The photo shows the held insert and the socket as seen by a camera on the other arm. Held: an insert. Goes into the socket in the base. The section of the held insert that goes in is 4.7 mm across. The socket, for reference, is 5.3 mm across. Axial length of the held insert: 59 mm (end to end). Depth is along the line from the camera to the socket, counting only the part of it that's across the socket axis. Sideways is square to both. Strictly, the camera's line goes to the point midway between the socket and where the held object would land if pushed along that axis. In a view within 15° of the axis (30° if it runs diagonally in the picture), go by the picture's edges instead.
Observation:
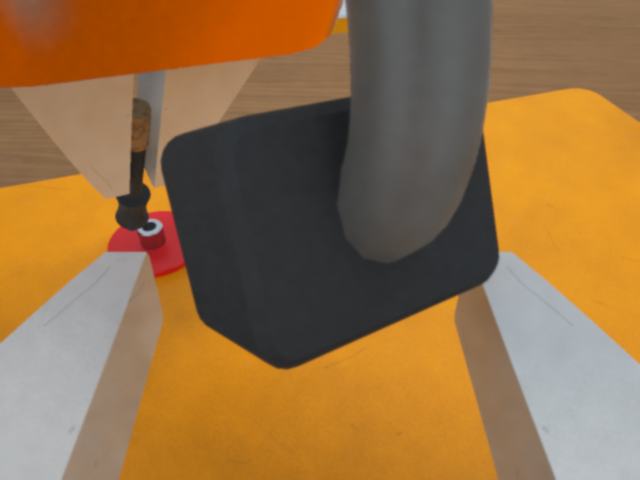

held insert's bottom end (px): (131, 226)
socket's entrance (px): (149, 226)
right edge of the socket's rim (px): (156, 224)
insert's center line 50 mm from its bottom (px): (135, 130)
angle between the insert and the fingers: 0°
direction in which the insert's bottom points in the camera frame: [-0.28, 0.54, 0.80]
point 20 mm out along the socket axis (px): (137, 182)
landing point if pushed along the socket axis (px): (134, 234)
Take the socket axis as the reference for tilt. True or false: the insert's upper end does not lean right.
false
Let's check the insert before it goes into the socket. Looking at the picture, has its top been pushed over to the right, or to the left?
Right
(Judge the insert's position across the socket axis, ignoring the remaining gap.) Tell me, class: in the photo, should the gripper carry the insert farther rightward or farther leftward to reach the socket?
It should carry it farther rightward.
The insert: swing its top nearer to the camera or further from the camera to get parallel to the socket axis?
further
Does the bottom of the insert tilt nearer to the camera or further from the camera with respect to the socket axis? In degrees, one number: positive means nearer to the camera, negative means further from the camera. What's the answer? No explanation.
-19
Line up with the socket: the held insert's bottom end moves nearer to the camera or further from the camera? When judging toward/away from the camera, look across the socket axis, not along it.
further
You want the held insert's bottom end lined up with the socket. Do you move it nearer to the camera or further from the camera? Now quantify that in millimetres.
further, 2.2 mm
